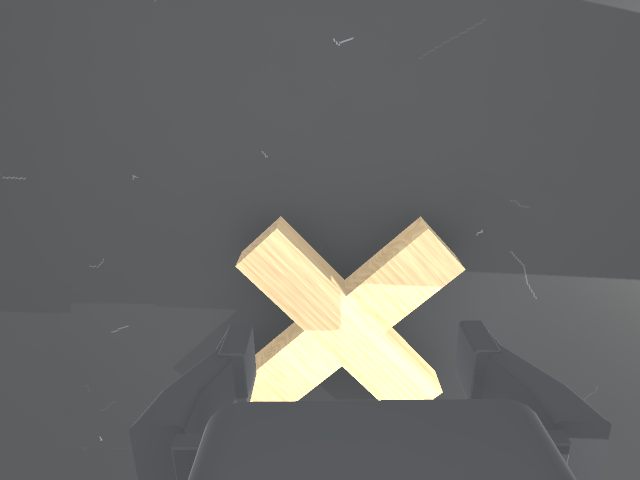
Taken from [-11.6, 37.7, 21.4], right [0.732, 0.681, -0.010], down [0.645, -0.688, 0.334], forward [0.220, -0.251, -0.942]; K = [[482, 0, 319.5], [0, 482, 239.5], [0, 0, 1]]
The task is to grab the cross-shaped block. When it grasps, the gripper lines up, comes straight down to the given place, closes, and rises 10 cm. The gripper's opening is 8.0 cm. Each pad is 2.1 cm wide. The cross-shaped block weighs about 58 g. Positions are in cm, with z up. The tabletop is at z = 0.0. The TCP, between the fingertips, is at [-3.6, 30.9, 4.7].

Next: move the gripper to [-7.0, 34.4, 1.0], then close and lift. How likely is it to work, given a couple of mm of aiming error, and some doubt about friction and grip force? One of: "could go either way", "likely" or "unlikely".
unlikely
